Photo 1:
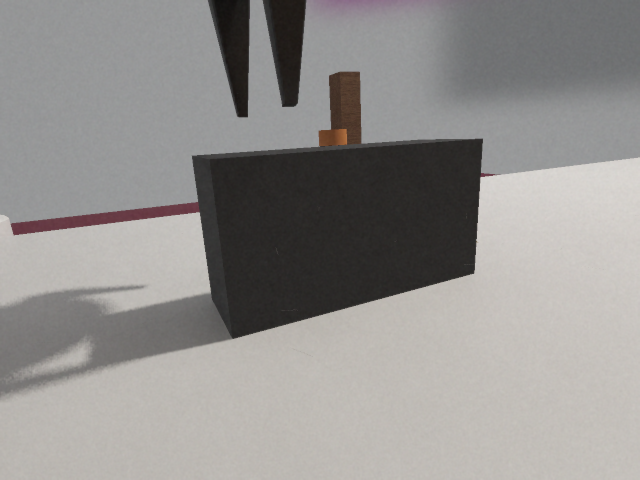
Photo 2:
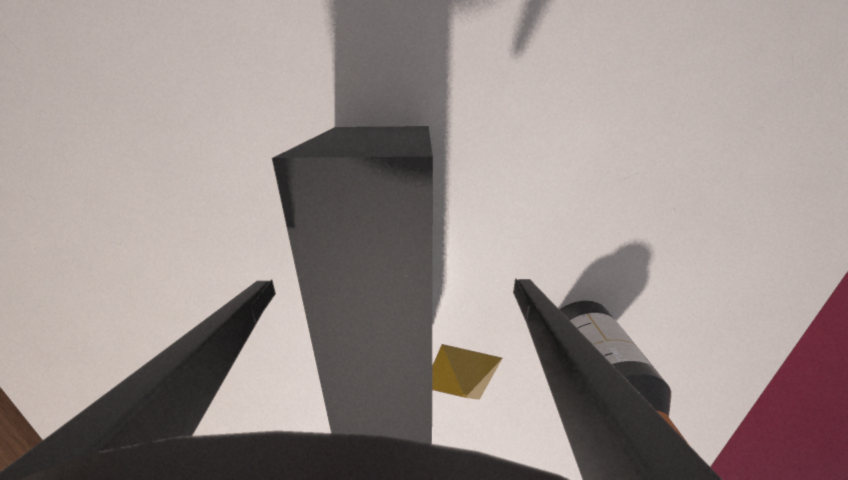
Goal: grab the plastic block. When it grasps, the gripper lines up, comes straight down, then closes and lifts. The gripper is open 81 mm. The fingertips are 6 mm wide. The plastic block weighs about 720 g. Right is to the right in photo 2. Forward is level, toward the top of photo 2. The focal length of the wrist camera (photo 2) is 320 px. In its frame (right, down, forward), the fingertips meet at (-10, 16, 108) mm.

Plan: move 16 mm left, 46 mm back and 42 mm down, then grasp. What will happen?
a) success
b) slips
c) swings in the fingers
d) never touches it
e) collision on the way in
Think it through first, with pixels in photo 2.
Open fingertips: (296, 314) and (452, 314)
Their height above the table: 66 mm
Way in: clear.
The fingers overlap it by 21 mm from their tips.
Width at the pads: 55 mm
Once gripped, the pads press on it head-on.
Weight: about 720 g
Center of mass: (382, 284), 3 mm horizontally from the middle of where it's gripped
The pads can hold that.
Answer: a
